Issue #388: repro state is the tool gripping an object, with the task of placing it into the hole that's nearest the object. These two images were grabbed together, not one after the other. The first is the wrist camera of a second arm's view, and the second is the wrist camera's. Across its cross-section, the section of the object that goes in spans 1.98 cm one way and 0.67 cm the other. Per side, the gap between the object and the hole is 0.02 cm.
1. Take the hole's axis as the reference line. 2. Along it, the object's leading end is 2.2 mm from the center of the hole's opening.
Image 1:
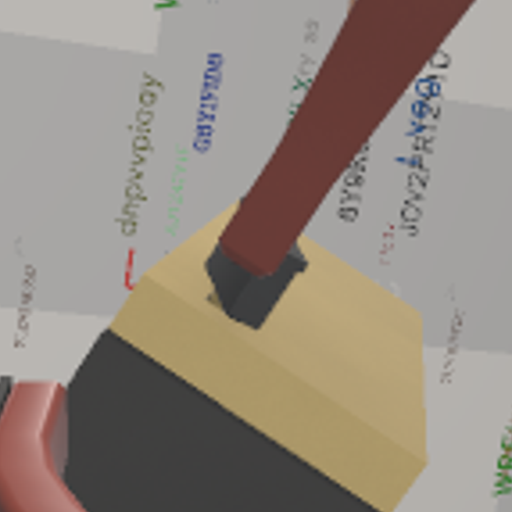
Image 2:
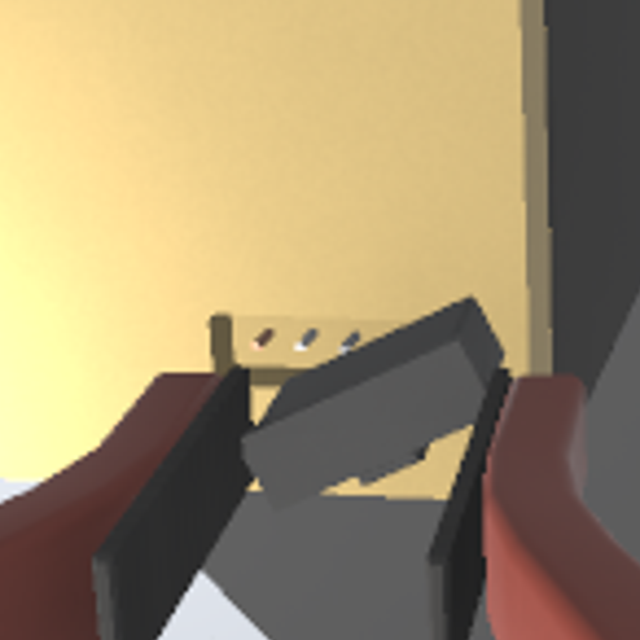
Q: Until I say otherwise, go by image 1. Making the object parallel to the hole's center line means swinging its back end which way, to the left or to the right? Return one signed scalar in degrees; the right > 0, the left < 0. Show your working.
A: Leading end at (229, 297)
10 mm back along its center line: (261, 249)
If it were straight, that would be at (262, 248)
The difference has a component of 0.3 px to the left
At about 5.96 px/mm, that's 0.3 / 5.96 = 0.1 mm
Its back end leans asin(0.1 / 10) = 1° that way, so its leading end points to the right
Answer: 1
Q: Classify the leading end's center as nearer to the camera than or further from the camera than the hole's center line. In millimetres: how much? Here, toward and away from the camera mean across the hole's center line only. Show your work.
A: Image 1: leading end at (229, 297), hole at (230, 301)
Image 2: leading end at (394, 368), hole at (317, 354)
Let g be the gap along the axis, d the offset away from image 1's camera, and s the offset to the right in image 1
s ≈ -0.4 mm
In image 1 it looks 0.6 mm out along the axis: 0.98 g + 0.2 d = 0.6
In image 2 it looks 6.1 mm across the axis (right is positive): -0.73 d - 0.68 s = 6.1
Solving: g = 2.2 mm, d = -8.0 mm
Answer: 8.0 mm nearer
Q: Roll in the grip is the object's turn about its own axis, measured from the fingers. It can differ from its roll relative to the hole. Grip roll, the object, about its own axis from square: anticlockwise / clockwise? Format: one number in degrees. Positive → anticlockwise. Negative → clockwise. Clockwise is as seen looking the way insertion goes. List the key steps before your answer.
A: Across its leading end, its midline runs from (213, 289) to (246, 305)
Square in the fingers, that would run from (213, 286) to (246, 308)
So it's rolled about 26° anticlockwise
Answer: 26
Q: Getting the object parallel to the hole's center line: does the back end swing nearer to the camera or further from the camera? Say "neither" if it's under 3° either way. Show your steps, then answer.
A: If it were straight, the object would be seen about 78° from end-on
It's seen about 73° from end-on
Its back end leans 78 - 73 = 5° nearer to the camera, so its leading end points further from the camera
Answer: further
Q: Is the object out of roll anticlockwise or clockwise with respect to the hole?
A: anticlockwise
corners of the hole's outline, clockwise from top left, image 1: (220, 282), (253, 303), (240, 323), (205, 299)
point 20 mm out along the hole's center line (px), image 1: (293, 207)
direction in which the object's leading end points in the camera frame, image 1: [-0.52, 0.80, 0.30]
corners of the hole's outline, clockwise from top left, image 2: (208, 313), (422, 321), (426, 394), (213, 385)
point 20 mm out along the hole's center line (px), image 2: (245, 433)
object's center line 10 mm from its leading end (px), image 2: (374, 408)
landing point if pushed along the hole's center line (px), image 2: (400, 360)
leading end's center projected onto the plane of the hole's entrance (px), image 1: (222, 308)
